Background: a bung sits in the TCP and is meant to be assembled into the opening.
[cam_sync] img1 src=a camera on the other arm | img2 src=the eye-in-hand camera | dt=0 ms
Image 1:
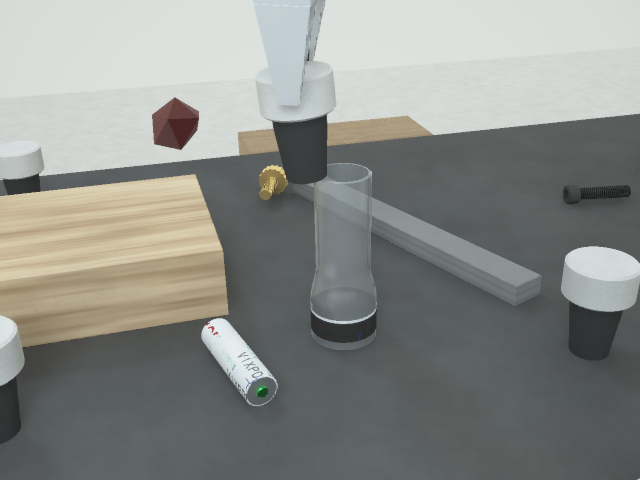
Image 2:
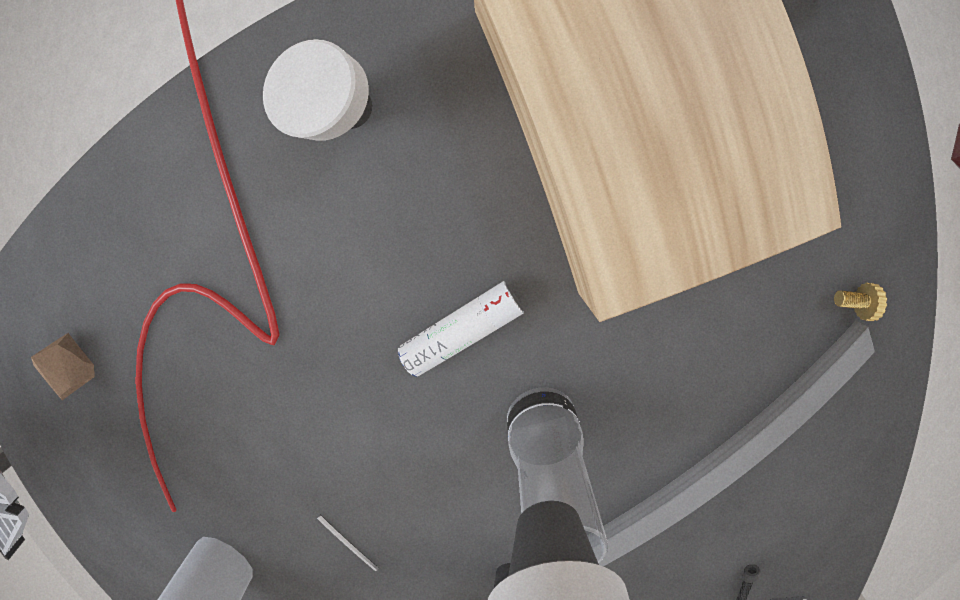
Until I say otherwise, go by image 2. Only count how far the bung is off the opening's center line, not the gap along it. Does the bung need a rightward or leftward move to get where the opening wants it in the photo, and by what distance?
Rightward, 3.7 mm
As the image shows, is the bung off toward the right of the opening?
No
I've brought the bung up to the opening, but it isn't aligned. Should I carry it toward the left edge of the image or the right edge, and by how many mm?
The right edge, 3.7 mm
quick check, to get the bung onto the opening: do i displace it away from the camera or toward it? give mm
away from the camera, 15.7 mm
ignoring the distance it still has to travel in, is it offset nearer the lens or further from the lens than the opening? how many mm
nearer the lens, 15.7 mm
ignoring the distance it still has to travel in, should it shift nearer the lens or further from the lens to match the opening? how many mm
further from the lens, 15.7 mm
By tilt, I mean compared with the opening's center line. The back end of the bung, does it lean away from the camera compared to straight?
No
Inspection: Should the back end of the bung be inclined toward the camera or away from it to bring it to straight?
The back end should be inclined 5° away from the camera.
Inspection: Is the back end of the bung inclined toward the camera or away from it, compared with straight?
The back end is inclined 5° toward the camera.
